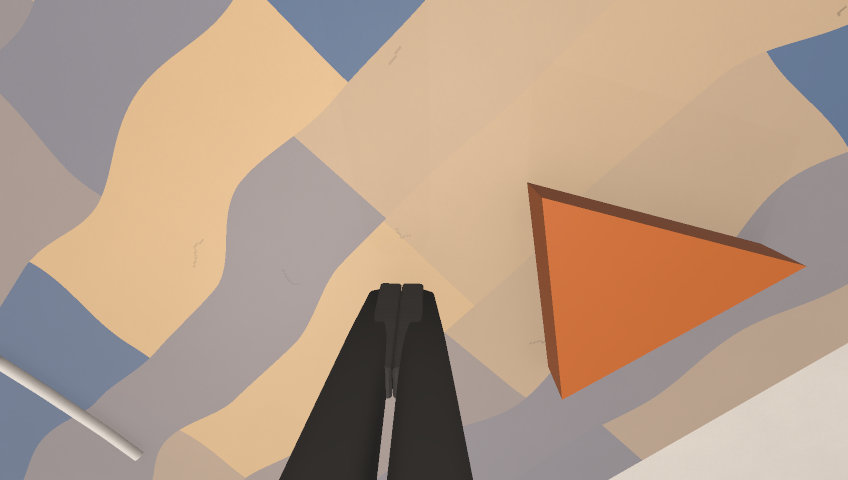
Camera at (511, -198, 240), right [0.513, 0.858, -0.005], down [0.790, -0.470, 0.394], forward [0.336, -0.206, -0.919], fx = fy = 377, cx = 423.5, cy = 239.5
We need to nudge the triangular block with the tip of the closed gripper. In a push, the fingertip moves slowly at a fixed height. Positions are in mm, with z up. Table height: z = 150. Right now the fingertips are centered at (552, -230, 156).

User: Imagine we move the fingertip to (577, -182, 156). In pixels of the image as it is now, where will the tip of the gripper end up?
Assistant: (612, 284)

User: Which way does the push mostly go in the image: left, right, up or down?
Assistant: right

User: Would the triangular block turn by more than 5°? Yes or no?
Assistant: No

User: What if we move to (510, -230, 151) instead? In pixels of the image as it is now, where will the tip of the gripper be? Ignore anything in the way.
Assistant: (308, 150)

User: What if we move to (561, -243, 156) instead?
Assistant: (378, 339)
